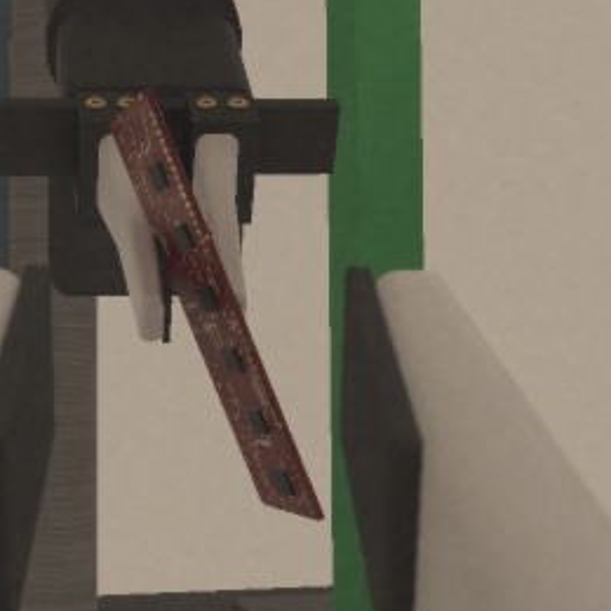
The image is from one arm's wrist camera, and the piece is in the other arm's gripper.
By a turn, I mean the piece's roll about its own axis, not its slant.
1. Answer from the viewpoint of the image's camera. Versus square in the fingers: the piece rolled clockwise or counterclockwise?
Counterclockwise
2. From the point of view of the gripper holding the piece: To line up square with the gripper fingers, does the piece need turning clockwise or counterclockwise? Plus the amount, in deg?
21 deg counterclockwise
